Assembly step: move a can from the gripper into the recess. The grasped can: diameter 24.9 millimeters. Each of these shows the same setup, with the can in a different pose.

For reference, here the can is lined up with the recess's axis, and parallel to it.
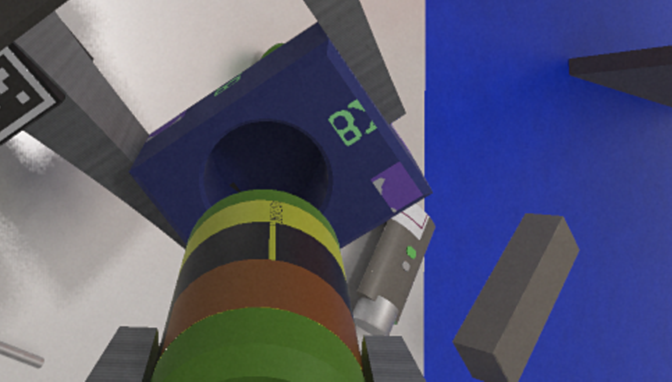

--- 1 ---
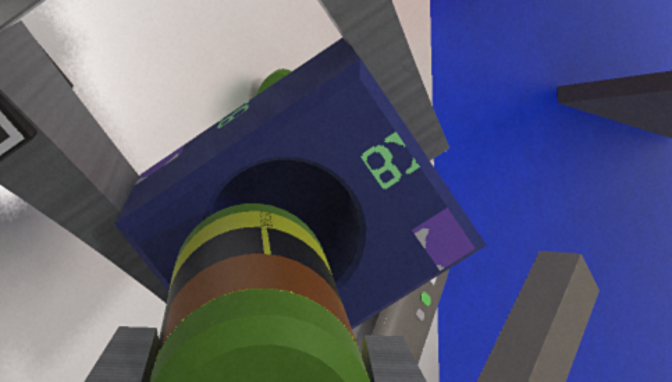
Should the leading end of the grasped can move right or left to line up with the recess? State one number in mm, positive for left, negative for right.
-6
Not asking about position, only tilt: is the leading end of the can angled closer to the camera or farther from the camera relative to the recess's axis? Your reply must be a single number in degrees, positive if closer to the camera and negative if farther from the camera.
-5.5
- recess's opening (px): (284, 235)
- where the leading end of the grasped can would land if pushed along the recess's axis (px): (251, 263)

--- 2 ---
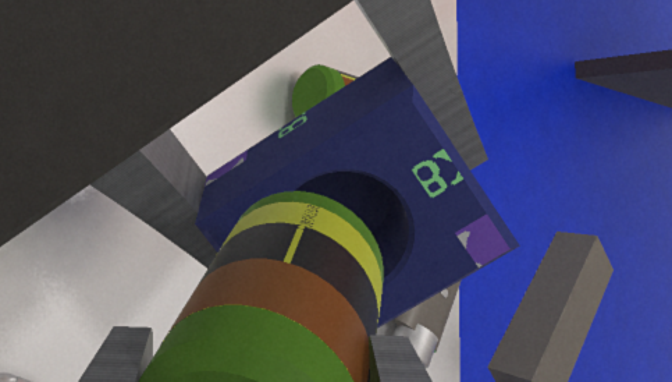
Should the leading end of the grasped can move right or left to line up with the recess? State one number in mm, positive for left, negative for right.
-7
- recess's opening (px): (342, 235)
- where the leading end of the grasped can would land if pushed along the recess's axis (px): (301, 204)

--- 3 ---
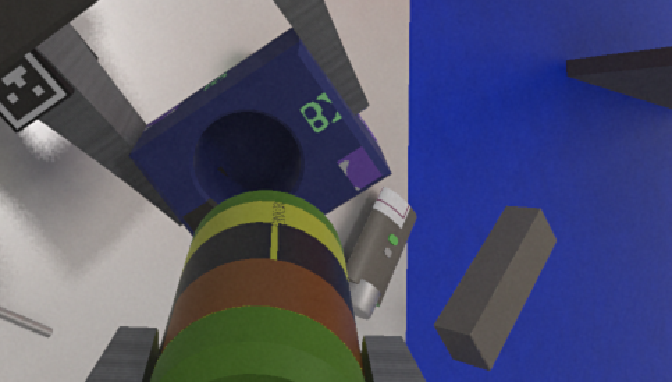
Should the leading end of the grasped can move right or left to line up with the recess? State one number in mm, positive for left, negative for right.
5
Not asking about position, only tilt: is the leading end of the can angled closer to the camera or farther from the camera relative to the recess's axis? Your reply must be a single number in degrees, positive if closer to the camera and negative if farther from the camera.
-0.4
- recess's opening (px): (246, 164)
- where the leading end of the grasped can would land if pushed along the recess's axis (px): (270, 148)

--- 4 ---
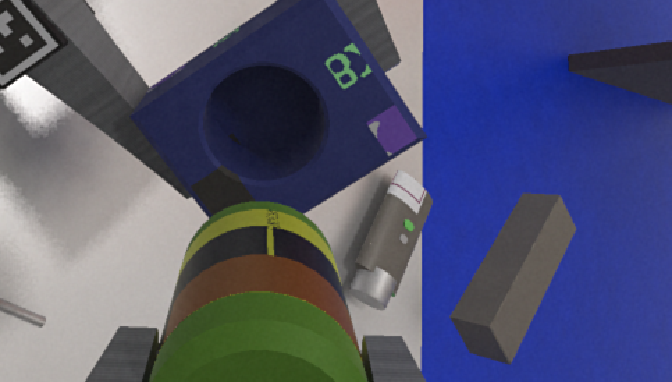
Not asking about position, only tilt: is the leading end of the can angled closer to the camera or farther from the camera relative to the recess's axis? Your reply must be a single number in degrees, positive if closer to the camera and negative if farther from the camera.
-7.1
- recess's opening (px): (263, 125)
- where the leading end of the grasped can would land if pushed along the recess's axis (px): (262, 184)

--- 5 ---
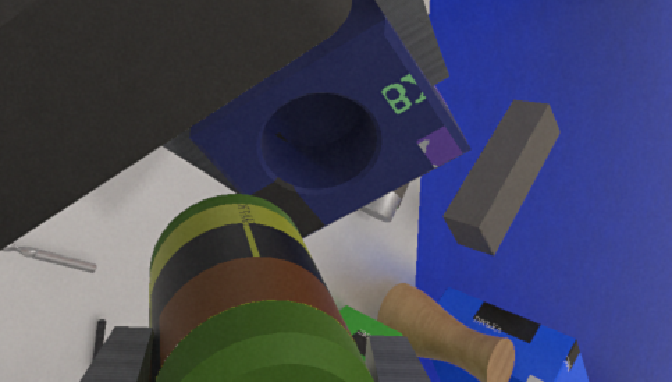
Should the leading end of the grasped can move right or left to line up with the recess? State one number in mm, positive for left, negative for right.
-19
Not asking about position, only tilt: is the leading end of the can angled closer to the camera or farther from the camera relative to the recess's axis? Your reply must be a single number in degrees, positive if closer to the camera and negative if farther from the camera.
-15.4
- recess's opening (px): (319, 145)
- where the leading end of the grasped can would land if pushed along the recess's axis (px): (232, 132)

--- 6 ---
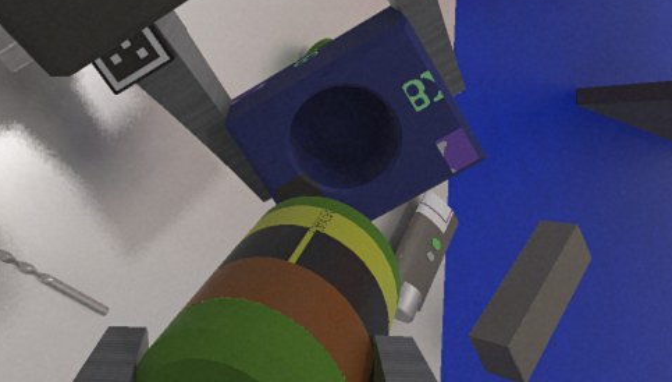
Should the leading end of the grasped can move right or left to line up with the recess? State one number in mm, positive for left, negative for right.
-8
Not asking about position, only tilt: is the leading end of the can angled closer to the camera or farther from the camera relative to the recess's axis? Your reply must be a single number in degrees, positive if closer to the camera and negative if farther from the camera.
-4.4
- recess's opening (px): (343, 139)
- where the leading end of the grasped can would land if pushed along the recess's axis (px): (312, 154)
